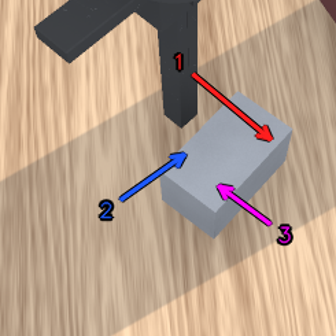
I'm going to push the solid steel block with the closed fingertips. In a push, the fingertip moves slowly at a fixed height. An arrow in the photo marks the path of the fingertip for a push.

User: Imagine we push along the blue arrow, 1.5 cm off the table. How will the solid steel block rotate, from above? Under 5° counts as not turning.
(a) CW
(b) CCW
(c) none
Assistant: c
